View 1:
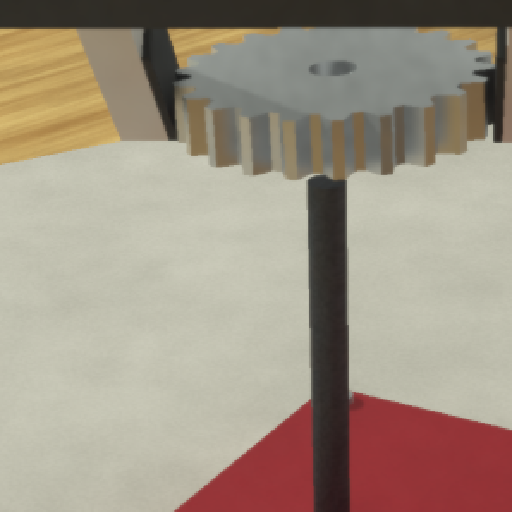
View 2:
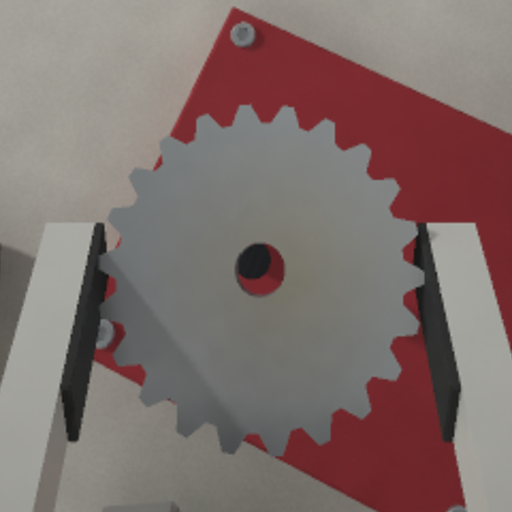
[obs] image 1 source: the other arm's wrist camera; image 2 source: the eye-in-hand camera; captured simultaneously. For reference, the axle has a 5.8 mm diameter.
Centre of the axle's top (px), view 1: (326, 181)
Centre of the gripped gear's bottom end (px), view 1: (335, 124)
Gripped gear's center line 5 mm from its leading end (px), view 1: (333, 89)
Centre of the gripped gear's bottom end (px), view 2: (261, 268)
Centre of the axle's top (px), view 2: (252, 259)
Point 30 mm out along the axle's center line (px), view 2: (250, 264)
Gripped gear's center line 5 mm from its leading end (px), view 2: (260, 269)
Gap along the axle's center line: 9.0 mm
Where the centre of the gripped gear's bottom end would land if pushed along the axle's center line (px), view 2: (261, 267)
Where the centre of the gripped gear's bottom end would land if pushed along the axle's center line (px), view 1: (336, 184)

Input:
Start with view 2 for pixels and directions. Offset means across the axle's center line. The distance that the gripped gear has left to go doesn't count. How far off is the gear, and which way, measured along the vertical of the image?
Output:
1.1 mm toward the bottom

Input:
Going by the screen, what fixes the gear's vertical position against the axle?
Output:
Bring it higher

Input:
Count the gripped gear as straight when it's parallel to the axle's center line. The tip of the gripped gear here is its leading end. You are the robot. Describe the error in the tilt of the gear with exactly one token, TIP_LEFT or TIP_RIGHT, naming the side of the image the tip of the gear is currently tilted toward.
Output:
TIP_RIGHT

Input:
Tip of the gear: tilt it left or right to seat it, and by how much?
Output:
Left by 2°

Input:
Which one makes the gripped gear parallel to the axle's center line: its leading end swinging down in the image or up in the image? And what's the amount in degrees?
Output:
0 degrees

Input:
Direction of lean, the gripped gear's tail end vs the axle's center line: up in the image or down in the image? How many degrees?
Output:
0 degrees

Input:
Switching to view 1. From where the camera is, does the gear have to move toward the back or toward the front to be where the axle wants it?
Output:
back

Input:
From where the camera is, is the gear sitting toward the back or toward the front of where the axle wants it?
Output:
front
